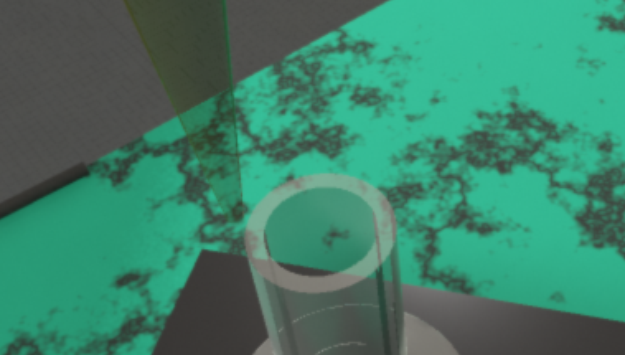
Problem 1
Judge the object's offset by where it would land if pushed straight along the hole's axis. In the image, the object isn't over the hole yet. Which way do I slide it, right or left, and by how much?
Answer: Right, 11 mm

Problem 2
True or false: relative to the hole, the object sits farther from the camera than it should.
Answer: False

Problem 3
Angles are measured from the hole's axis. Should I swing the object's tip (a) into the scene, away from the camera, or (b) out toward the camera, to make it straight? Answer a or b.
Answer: b

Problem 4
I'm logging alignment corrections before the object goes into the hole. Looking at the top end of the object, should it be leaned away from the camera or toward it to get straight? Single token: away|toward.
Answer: away
